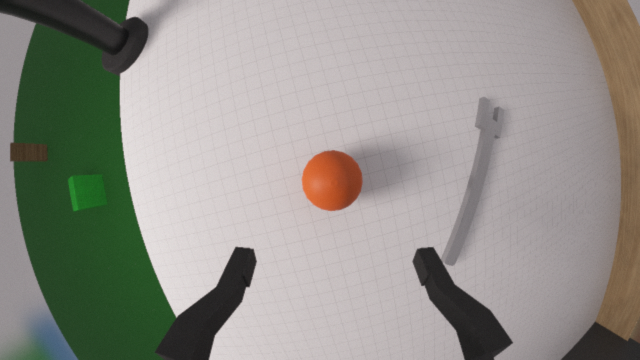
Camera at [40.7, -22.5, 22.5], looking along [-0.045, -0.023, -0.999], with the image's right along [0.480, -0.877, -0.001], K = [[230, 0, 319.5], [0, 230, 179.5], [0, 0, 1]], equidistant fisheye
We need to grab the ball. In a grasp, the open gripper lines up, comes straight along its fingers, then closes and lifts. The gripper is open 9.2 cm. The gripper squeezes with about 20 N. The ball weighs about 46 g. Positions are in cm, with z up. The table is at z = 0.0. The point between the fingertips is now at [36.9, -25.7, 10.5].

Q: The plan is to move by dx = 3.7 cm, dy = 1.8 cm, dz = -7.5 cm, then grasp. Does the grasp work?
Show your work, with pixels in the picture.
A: Open fingertips: [279, 176] and [385, 178]
Their height above the table: 3.0 cm
Way in: clear.
The fingers overlap it by 2.4 cm from their tips.
Width at the pads: 5.1 cm
Once gripped, the pads press on it about 10° from head-on.
Weight: about 46 g
Center of mass: [332, 180]
The pads can hold that.
Answer: Yes.

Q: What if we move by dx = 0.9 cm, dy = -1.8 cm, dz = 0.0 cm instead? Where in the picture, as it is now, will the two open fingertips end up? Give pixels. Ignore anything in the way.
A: [290, 258] and [443, 253]

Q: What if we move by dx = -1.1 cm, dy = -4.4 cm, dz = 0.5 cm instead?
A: [314, 307] and [456, 295]

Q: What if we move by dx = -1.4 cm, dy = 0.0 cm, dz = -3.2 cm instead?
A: [259, 253] and [387, 255]

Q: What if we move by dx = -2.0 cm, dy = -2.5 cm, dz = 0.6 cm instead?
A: [278, 305] and [430, 298]
